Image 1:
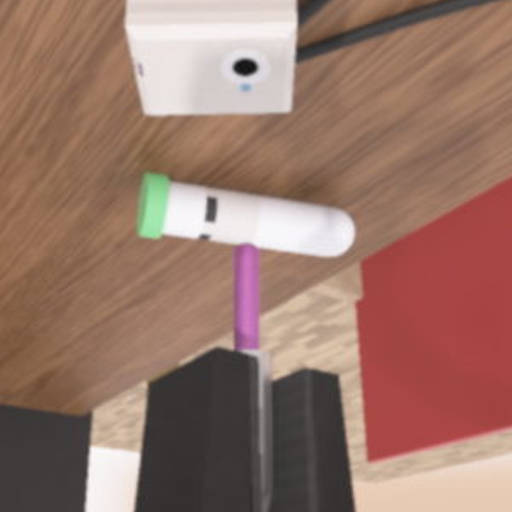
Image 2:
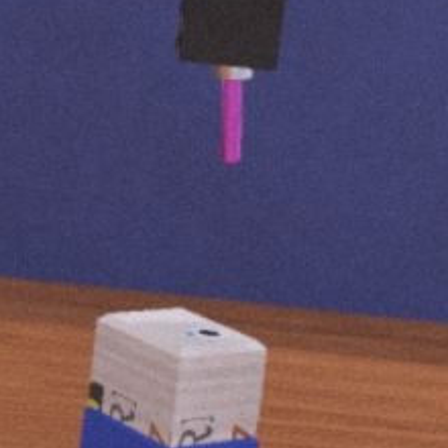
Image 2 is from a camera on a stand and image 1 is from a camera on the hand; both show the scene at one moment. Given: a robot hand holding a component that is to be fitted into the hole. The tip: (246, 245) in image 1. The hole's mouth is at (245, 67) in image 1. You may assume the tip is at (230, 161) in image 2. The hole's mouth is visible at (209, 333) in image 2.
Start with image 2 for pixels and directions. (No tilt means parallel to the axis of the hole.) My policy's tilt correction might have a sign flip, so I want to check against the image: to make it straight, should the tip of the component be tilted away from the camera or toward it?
The tip should be tilted toward the camera.
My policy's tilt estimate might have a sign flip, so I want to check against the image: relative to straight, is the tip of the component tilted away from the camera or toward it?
The tip is tilted away from the camera.
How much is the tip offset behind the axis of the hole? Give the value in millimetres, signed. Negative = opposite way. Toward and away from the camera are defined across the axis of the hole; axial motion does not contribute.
0.5
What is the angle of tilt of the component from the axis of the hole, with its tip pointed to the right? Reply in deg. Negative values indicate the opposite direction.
5.6
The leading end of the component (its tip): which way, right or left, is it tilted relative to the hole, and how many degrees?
Right, 5.6°
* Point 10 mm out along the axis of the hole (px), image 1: (246, 112)
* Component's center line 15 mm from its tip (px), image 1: (246, 336)
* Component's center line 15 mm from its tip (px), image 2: (231, 90)
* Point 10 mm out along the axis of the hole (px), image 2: (214, 286)
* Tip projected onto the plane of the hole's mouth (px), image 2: (210, 332)
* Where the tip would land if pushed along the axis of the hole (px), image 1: (244, 65)
